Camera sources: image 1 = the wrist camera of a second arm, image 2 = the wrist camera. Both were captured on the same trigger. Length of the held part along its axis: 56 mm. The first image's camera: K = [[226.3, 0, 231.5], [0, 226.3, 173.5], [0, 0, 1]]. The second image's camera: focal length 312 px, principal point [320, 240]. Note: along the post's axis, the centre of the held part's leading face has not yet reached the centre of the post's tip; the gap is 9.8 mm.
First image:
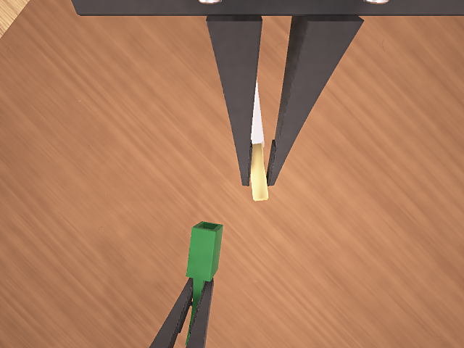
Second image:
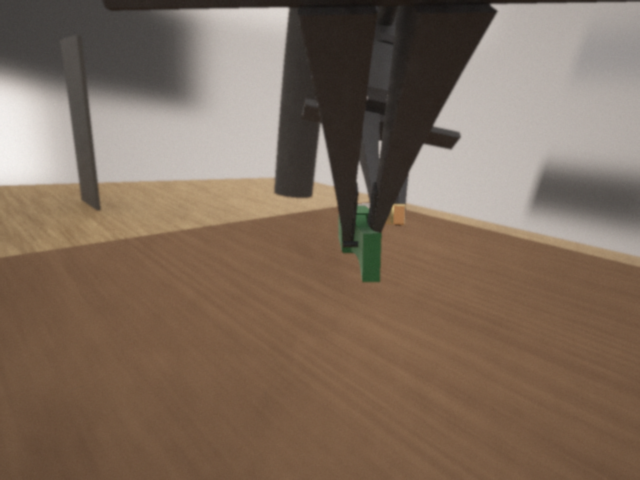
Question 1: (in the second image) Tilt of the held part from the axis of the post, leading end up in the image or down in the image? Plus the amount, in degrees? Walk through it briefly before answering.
Leading end at [352, 222]
50 mm back along its center line: [368, 252]
If it were straight, that would be at [411, 230]
The difference has a component of 25.2 px down in the image
At about 3.55 px/mm, that's 25.2 / 3.55 = 7.1 mm
Its tail end leans asin(7.1 / 50) = 8° that way, so its leading end points up in the image
=> Up, 8°

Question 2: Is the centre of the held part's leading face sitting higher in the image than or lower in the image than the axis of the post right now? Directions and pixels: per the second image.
Lower

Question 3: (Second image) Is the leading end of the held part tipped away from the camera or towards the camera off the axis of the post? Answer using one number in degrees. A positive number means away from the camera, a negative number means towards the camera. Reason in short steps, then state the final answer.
Leading end at [352, 222]
50 mm back along its center line: [368, 252]
If it were straight, that would be at [411, 230]
The difference has a component of 37.3 px towards the camera
At about 3.27 px/mm, that's 37.3 / 3.27 = 11.4 mm
Its tail end leans asin(11.4 / 50) = 13° that way, so its leading end points away from the camera
=> 13

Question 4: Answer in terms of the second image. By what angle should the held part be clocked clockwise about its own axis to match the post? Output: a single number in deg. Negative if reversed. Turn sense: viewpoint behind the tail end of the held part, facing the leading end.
3

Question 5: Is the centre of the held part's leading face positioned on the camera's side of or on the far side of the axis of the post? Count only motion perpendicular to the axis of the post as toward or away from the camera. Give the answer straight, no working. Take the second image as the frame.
Camera's side

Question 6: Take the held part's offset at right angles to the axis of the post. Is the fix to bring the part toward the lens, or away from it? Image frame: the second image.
Away from the lens, 26.9 mm.
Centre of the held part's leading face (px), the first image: [208, 225]
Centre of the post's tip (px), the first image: [261, 200]
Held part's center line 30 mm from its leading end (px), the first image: [201, 285]
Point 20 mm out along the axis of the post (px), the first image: [266, 244]
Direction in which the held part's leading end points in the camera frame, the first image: [0.12, -0.99, -0.01]
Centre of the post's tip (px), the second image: [399, 214]
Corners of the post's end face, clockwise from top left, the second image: [393, 205], [404, 205], [404, 223], [393, 223]
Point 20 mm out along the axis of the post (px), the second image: [421, 215]
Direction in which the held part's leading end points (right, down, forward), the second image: [0.01, -0.22, 0.98]
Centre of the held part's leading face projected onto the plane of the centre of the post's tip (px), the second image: [345, 221]
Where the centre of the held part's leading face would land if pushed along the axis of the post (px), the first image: [206, 205]
